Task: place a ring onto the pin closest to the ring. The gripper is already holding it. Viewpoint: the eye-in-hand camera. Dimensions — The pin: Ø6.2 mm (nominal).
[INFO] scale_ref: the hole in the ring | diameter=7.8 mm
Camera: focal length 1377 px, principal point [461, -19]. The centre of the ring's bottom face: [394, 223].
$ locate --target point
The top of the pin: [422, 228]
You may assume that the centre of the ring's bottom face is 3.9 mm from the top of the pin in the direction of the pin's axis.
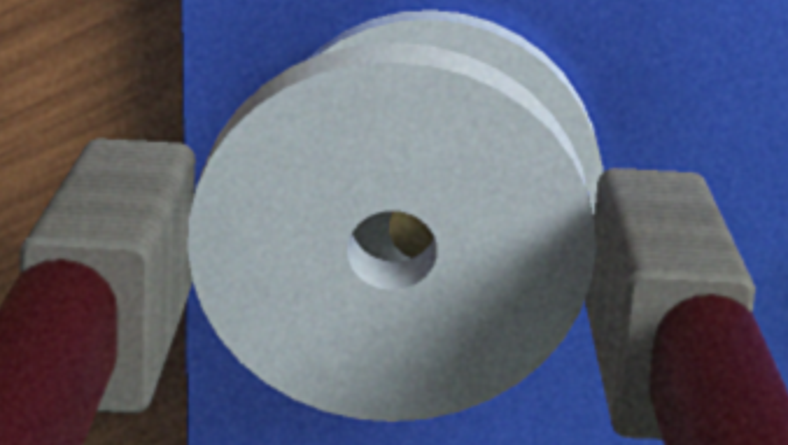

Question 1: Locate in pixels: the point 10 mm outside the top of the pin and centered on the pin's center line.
[417, 270]

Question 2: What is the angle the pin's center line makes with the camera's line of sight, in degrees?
21°

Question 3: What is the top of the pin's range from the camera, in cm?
12.9 cm

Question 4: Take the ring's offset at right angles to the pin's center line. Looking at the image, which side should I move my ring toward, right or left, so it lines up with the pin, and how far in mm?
Right, 2.7 mm

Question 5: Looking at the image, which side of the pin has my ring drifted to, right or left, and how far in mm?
Left, 2.7 mm

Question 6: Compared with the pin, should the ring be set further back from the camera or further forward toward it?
Further back

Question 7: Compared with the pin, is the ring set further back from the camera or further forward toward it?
Further forward

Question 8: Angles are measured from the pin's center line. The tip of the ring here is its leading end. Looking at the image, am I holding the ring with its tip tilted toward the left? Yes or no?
Yes

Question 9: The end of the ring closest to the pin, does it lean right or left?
It leans left.

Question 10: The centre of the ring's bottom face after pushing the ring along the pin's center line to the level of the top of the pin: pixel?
[396, 208]

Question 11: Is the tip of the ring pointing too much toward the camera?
Yes

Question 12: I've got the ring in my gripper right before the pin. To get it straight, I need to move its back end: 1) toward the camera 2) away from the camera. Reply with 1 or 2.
1
